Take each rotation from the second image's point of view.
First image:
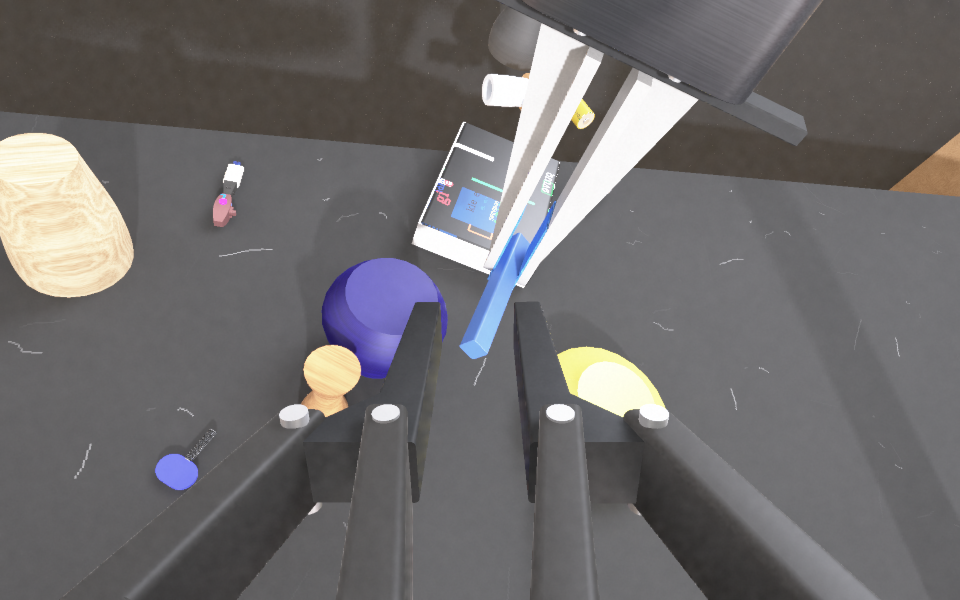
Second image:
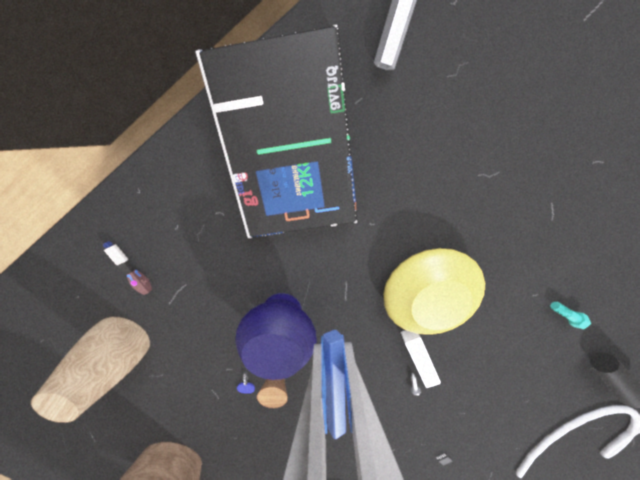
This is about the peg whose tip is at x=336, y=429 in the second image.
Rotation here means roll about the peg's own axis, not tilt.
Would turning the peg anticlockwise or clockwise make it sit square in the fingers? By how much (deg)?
29° clockwise
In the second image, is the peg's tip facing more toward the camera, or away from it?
Away
